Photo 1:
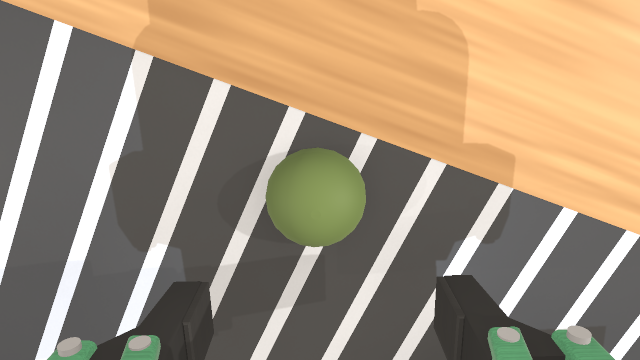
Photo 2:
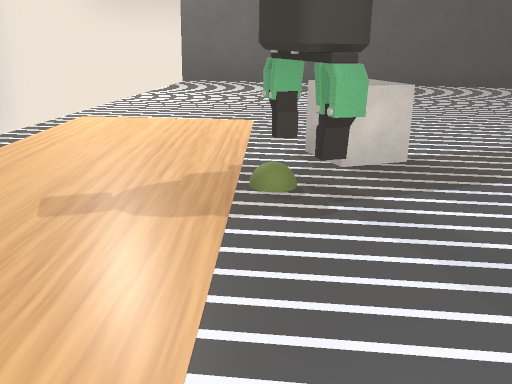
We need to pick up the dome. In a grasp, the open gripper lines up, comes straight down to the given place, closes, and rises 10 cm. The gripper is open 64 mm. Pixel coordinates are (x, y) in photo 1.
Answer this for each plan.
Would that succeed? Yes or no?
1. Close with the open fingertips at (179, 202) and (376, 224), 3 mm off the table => Yes
